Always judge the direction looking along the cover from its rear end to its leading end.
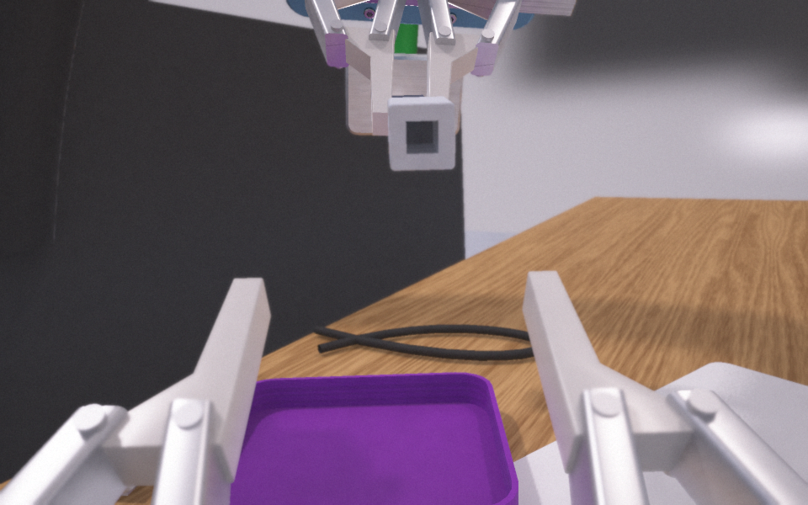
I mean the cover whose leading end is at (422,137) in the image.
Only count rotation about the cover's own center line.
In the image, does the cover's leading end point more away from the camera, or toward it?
Toward
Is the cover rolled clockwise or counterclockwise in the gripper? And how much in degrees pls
5° clockwise
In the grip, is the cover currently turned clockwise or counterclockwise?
Clockwise
